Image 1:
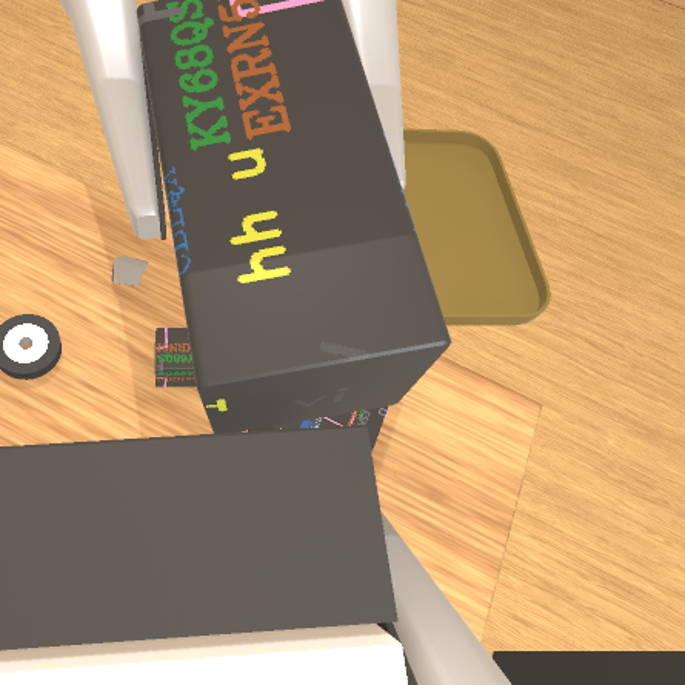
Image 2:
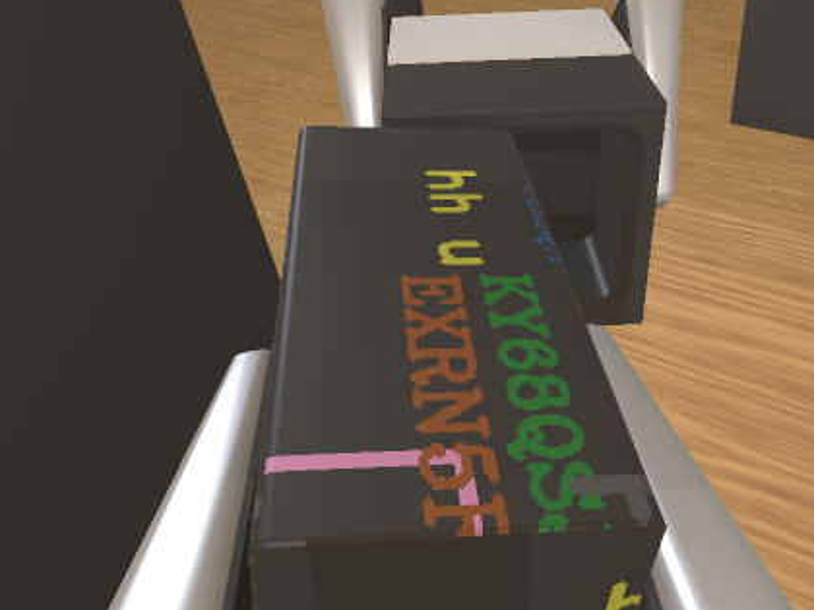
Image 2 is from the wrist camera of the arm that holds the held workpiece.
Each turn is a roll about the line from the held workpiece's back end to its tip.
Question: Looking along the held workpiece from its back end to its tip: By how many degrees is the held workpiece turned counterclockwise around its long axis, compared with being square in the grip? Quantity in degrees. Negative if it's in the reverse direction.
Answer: -7

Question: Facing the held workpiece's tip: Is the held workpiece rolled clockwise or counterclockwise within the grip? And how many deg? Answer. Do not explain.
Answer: 7° counterclockwise

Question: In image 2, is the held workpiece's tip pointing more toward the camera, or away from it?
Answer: Away
